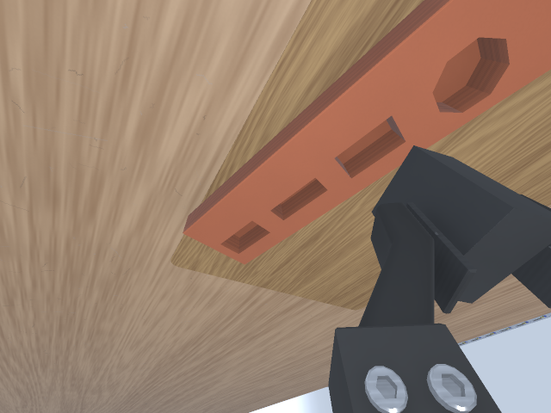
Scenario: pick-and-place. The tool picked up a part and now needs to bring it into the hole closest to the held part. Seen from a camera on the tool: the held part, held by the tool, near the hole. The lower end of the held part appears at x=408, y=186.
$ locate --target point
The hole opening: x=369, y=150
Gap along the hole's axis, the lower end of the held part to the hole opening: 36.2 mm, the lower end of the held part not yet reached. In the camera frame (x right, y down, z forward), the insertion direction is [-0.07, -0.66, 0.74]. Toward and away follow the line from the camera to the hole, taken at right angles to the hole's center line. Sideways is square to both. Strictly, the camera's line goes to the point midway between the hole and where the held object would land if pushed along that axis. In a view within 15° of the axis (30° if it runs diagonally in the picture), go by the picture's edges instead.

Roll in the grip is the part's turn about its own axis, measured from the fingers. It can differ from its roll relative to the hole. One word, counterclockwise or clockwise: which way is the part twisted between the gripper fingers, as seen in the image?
clockwise

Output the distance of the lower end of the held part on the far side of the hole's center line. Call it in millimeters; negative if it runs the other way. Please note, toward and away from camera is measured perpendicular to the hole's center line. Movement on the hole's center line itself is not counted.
-0.7

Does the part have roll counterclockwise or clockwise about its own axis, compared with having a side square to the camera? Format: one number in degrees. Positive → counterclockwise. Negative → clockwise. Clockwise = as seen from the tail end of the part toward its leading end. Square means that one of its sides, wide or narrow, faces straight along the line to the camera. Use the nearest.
23

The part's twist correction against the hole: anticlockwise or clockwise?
The twist correction is clockwise.

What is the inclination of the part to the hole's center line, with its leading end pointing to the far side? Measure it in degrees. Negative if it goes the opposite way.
9

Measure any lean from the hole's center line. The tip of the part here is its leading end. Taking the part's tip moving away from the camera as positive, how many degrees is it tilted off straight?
9°
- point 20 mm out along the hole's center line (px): x=386, y=170
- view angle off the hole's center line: 38 degrees
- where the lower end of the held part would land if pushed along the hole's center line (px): x=373, y=145
